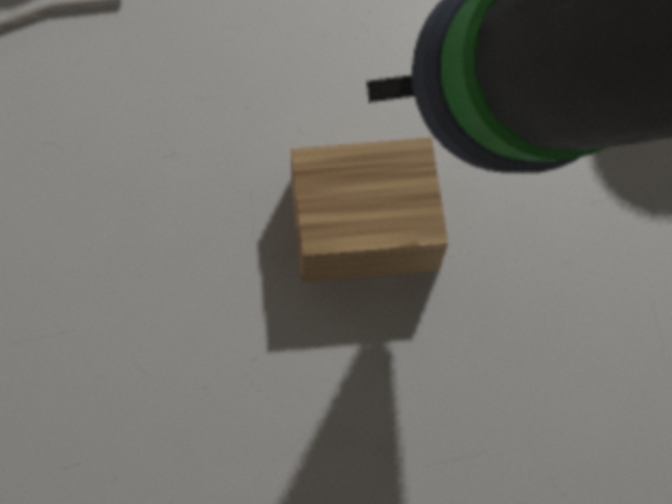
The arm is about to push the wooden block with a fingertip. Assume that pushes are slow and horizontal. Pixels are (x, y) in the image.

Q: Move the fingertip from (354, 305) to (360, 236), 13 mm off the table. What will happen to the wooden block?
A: It slides along with almost no turn.
